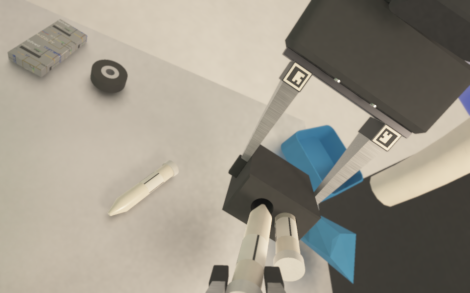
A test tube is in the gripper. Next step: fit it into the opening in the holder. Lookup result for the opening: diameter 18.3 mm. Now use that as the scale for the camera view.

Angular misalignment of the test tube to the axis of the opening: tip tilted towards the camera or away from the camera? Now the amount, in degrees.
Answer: 0 degrees
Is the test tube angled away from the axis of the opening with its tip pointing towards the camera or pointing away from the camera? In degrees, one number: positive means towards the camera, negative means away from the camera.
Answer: 0
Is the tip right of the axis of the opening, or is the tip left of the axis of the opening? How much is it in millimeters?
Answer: 0.6 mm right
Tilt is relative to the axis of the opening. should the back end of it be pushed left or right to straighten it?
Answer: right
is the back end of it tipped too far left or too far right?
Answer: left
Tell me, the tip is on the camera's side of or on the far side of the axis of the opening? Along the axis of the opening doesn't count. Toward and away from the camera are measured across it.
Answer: Camera's side
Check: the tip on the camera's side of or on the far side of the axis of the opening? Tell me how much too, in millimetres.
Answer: 2.2 mm to the camera's side
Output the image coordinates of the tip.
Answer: (262, 206)
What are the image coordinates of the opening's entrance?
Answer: (262, 207)
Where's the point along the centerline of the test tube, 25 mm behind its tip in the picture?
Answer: (258, 226)
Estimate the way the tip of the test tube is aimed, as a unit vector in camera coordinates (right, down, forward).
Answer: [0.21, -0.36, 0.91]
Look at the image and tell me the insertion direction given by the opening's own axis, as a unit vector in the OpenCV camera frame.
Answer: [0.12, -0.36, 0.92]
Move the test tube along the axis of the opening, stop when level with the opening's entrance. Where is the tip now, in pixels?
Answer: (262, 205)
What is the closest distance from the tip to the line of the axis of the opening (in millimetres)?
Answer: 2.2
